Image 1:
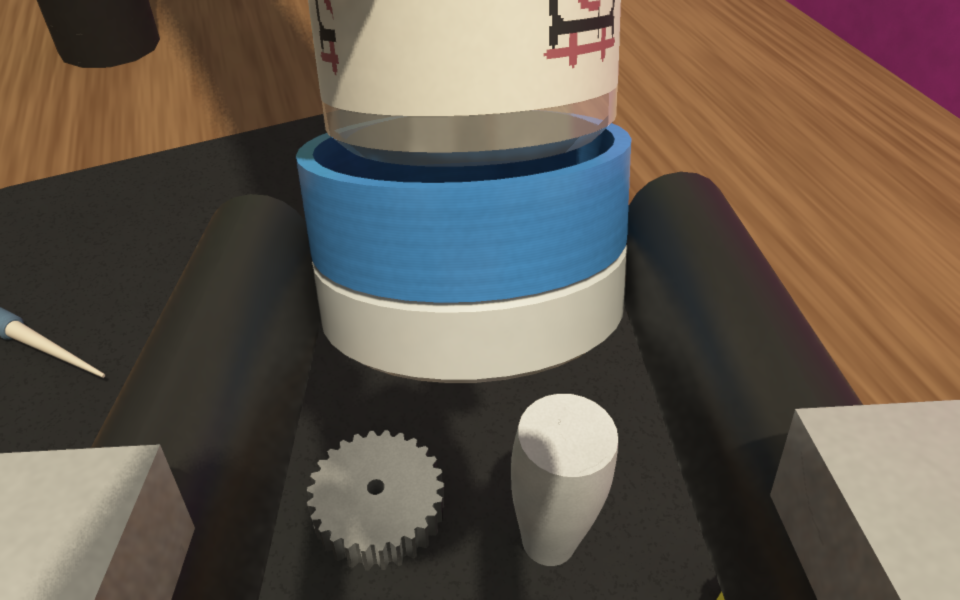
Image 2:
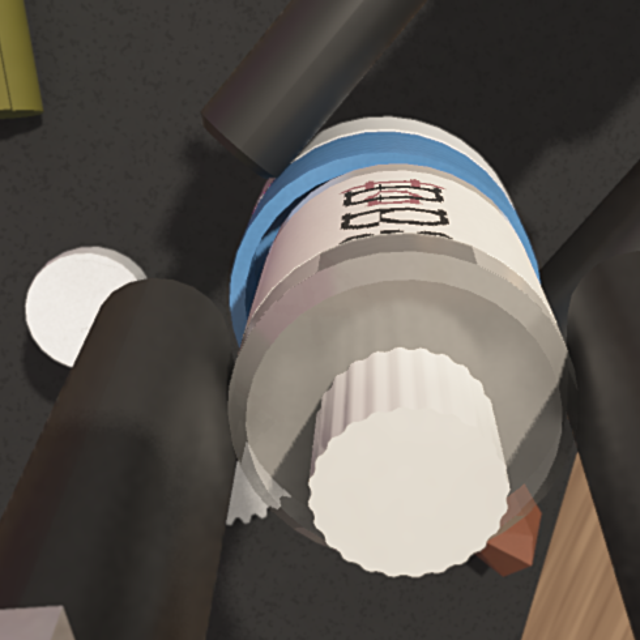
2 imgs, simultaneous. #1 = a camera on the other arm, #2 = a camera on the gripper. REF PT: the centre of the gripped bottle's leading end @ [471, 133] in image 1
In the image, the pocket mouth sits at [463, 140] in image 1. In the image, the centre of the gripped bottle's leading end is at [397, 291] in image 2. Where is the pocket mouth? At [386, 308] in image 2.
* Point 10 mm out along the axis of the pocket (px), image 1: [459, 59]
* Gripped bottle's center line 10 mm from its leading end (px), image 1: [467, 48]
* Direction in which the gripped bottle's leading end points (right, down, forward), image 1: [0.04, 0.90, 0.42]
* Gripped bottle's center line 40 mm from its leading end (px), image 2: [406, 441]
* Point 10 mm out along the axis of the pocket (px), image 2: [387, 338]
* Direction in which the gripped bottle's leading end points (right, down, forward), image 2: [-0.05, -0.45, 0.89]
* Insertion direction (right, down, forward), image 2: [-0.05, -0.45, 0.89]
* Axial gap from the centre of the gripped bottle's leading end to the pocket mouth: 1.6 mm
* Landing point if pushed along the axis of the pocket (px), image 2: [397, 287]
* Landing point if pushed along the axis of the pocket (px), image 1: [472, 146]

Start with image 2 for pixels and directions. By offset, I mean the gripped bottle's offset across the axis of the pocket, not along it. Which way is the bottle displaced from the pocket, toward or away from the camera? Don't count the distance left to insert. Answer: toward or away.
toward

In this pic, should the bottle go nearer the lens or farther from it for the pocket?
Farther

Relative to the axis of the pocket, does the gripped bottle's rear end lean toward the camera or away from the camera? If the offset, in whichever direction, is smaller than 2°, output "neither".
neither

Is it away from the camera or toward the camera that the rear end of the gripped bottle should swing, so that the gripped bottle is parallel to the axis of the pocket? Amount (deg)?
0°

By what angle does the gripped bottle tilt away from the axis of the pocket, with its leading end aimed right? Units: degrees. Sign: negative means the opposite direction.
0
